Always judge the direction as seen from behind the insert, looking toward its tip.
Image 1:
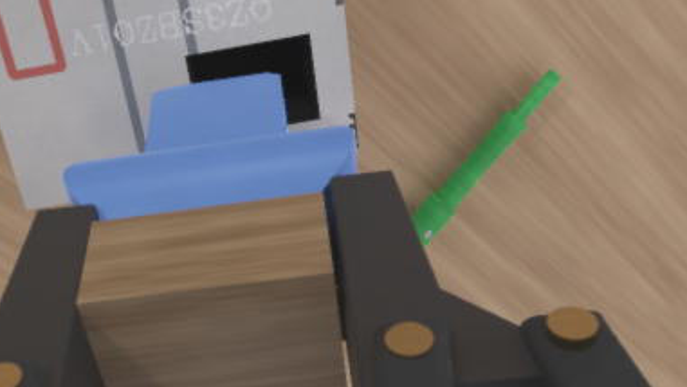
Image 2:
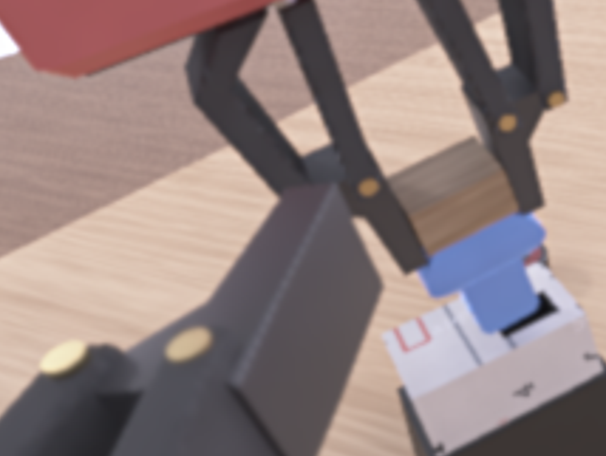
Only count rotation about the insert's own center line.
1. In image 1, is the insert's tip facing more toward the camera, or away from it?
away
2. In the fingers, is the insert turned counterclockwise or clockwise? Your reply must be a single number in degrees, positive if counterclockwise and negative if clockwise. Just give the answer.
1
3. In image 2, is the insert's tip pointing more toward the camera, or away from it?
away
